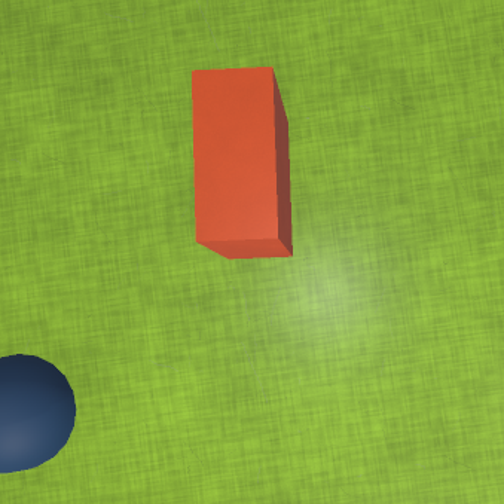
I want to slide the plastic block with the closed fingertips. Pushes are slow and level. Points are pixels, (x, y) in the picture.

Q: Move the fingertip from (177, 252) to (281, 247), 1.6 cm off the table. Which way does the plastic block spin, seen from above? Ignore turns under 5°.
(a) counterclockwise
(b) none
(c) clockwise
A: a
